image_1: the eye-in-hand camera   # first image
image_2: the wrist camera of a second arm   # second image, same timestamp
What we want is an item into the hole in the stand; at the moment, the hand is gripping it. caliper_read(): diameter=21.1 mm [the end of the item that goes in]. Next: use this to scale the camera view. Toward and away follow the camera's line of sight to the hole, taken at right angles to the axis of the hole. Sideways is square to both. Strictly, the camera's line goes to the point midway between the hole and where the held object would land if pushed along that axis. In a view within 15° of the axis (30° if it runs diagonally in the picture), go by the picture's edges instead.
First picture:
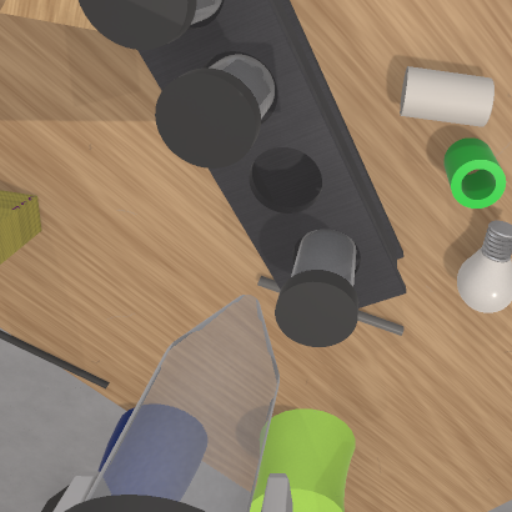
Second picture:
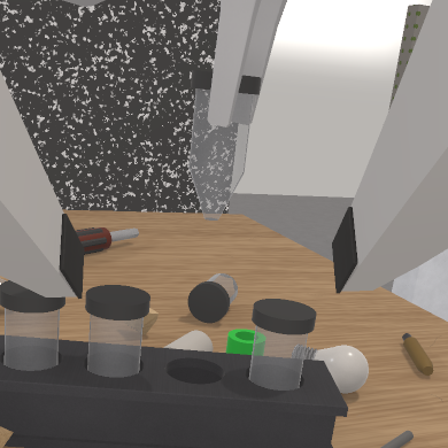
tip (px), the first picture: [247, 304]
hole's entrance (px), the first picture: [285, 181]
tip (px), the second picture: [211, 219]
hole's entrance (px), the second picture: [194, 370]
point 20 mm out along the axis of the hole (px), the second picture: [199, 325]
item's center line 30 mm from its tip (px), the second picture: [219, 140]
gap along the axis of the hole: 6.29 cm
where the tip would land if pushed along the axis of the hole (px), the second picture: [195, 367]
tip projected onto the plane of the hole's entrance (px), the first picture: [295, 178]

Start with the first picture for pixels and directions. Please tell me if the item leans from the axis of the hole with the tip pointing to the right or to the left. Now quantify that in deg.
0°

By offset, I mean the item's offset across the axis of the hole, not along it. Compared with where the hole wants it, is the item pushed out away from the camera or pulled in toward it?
Pulled in

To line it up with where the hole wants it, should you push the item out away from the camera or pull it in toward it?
Push out
